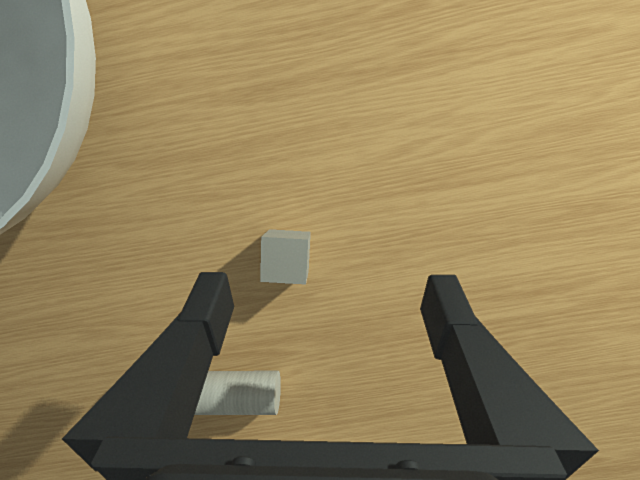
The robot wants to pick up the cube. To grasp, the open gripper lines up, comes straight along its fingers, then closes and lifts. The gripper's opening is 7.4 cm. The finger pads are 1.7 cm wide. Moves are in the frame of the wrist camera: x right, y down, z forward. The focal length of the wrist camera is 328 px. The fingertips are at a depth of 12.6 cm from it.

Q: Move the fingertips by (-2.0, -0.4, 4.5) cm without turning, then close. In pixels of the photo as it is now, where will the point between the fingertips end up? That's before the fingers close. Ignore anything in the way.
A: (287, 269)

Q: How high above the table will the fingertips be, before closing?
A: 2.3 cm

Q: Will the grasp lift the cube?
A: Yes.

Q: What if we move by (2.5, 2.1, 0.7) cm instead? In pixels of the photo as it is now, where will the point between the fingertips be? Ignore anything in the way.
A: (388, 340)

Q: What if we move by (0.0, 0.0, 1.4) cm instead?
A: (326, 286)

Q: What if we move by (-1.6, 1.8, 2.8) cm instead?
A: (290, 321)

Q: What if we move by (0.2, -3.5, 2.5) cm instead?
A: (329, 207)

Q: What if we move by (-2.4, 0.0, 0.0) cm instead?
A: (264, 291)

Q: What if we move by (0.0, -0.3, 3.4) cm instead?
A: (325, 275)

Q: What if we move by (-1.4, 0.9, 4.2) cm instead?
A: (297, 296)

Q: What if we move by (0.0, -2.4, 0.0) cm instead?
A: (326, 229)
